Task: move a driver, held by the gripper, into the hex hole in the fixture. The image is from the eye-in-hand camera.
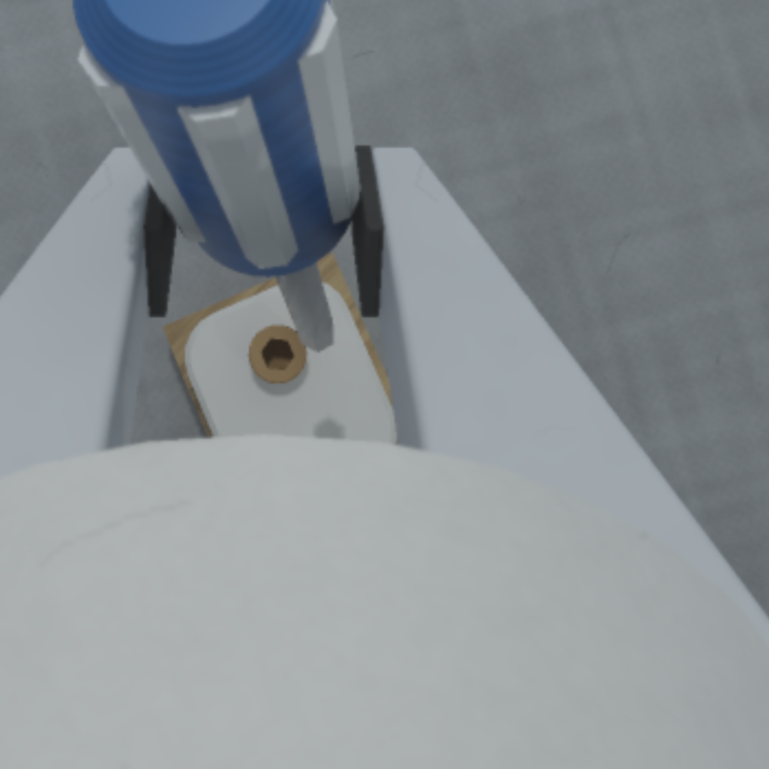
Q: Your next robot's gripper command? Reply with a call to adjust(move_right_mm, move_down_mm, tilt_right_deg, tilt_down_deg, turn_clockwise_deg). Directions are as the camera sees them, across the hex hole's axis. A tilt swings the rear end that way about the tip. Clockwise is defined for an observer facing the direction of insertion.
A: adjust(-7.6, 3.7, 5, 14, -23)
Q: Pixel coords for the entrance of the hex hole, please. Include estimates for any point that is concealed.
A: (277, 354)
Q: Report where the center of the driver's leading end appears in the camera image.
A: (318, 335)
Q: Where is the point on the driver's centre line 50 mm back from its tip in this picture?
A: (287, 245)
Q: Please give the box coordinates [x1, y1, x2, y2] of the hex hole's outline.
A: [261, 338, 293, 370]
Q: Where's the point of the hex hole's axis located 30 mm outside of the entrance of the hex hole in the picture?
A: (273, 357)
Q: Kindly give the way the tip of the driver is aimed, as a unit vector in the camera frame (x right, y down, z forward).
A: [0.12, 0.37, 0.92]
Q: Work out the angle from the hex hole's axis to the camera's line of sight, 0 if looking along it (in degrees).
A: 2°
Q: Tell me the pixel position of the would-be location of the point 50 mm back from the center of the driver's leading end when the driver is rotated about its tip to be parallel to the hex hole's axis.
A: (322, 336)
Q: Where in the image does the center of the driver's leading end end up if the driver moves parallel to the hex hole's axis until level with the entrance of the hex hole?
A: (316, 335)
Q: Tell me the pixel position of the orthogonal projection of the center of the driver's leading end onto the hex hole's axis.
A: (273, 357)
